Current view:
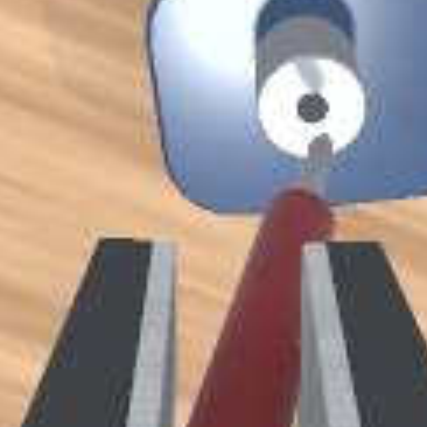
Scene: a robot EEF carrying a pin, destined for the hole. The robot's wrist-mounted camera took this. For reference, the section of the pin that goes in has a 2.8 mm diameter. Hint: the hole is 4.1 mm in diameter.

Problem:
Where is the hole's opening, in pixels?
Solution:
(312, 108)
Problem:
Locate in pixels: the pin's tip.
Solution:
(325, 133)
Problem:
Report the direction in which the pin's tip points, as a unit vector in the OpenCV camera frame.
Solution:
[0.20, -0.25, 0.95]
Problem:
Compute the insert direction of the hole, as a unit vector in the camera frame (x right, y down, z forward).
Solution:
[0.02, -0.27, 0.96]
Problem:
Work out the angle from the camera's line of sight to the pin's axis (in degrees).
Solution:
22.2
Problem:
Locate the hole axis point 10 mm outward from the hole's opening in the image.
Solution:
(317, 141)
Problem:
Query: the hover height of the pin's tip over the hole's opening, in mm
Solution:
8
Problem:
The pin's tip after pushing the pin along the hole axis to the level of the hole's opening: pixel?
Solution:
(320, 108)
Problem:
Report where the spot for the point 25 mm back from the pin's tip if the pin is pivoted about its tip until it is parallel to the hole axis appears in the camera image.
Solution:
(344, 237)
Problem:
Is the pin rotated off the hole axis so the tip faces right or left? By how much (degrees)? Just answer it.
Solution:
9.9 degrees right
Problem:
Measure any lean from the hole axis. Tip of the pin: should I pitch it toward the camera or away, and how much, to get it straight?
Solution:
Toward, 3.2°
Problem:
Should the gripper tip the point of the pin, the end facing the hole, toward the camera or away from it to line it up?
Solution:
Toward the camera
